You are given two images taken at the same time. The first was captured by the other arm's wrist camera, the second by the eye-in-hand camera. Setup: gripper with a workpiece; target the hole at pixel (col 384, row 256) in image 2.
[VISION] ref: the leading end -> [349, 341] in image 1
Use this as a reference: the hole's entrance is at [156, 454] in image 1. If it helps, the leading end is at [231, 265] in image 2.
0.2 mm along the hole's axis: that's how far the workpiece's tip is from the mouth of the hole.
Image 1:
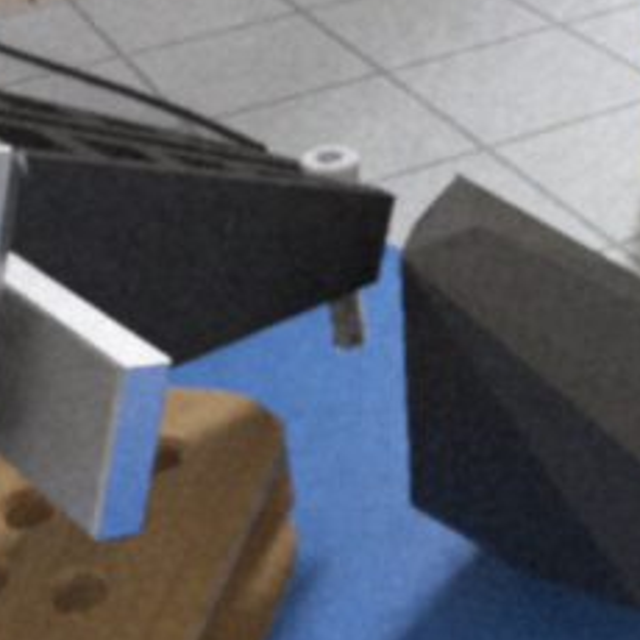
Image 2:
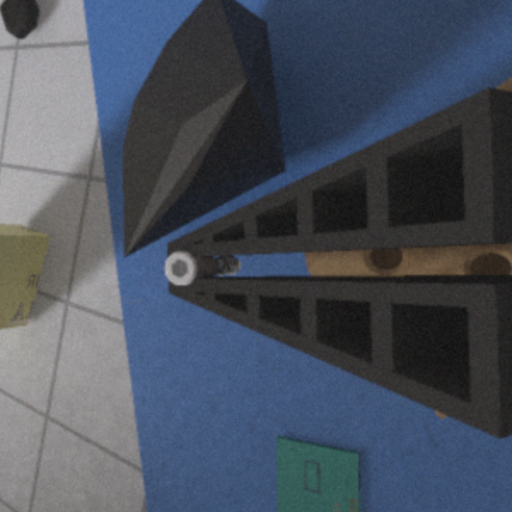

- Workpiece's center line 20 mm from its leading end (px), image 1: [338, 240]
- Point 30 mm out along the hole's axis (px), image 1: [124, 291]
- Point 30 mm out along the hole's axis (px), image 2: [359, 258]
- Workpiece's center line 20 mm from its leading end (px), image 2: [204, 266]
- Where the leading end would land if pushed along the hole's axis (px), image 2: [231, 265]
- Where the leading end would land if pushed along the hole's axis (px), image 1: [349, 342]
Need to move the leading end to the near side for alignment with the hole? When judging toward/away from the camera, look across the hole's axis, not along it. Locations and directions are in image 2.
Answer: Yes
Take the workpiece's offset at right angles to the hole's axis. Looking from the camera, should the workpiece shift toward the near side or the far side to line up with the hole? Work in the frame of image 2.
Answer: Near side
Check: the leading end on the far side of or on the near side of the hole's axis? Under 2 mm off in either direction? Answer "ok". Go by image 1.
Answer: Far side
